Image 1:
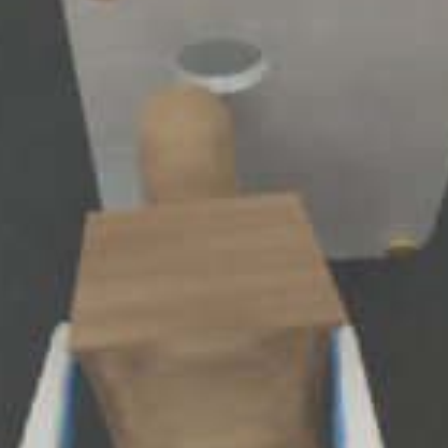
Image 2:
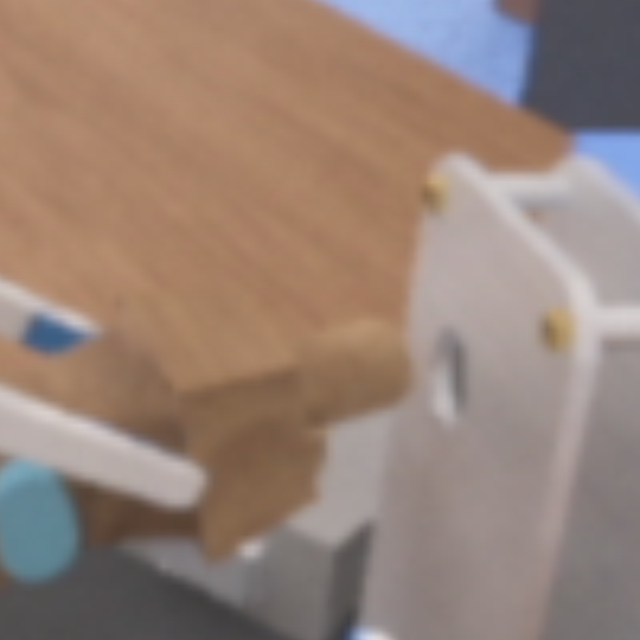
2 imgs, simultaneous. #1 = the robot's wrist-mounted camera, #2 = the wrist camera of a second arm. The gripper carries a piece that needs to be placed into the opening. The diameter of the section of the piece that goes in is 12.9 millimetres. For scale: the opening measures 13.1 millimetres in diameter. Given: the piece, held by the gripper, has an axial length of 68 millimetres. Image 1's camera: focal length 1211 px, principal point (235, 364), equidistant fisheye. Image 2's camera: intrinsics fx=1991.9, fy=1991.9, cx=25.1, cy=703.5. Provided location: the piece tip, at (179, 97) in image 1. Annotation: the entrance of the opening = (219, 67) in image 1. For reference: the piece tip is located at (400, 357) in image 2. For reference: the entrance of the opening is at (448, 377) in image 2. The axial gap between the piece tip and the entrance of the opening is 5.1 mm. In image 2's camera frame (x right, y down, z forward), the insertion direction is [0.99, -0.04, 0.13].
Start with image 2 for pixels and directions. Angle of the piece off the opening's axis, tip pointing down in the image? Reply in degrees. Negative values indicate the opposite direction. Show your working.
Tip at (400, 357)
50 mm back along its center line: (57, 457)
If it were straight, that would be at (46, 364)
The difference has a component of 93.4 px down in the image
At about 7.36 px/mm, that's 93.4 / 7.36 = 12.7 mm
Its tail end leans asin(12.7 / 50) = 15° that way, so its tip points up in the image
Answer: -15
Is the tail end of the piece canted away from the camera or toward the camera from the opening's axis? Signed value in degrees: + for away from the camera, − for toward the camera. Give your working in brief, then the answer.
If it were straight, the piece would be seen about 72° from end-on
It's seen about 75° from end-on
Its tail end leans 75 - 72 = 3° away from the camera, so its tip points toward the camera
Answer: 3
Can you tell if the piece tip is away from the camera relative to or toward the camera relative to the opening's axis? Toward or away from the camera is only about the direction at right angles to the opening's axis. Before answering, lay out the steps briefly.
Image 2: tip at (400, 357), opening at (448, 377)
Image 1: tip at (179, 97), opening at (219, 67)
Let g be the gap along the axis, d the offset away from image 2's camera, and s the offset downward in image 2
s ≈ -2.8 mm
In image 2 it looks 6.5 mm out along the axis: 0.94 g + 0.34 d = 6.5
In image 1 it looks -5.7 mm across the axis (right is positive): -0.92 d + 0.39 s = -5.7
Solving: g = 5.1 mm, d = 5.0 mm
Answer: Away
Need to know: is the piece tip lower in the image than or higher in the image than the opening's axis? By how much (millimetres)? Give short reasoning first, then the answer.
Tip at (400, 357), opening at (448, 377)
Gap along the axis ≈ 5.1 mm
Pushed straight in, it lands at (436, 357)
Its miss has a component of 20.7 px up in the image
Scale that way ≈ 7.31 px/mm
Offset = 20.7 / 7.31 = 2.8 mm
Answer: Higher, 2.8 mm
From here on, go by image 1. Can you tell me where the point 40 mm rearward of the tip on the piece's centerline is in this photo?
(211, 386)
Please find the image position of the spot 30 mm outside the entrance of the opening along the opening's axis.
(230, 259)
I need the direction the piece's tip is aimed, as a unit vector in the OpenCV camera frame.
[-0.11, -0.99, 0.11]
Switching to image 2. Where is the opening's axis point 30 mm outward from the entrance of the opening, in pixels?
(235, 381)
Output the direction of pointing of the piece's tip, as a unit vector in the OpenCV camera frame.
[0.96, -0.28, 0.04]
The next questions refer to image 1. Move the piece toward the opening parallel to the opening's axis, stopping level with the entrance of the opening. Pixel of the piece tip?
(178, 67)
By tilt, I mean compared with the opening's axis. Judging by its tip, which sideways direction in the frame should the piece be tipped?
Right
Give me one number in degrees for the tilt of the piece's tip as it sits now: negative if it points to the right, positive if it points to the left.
+4°
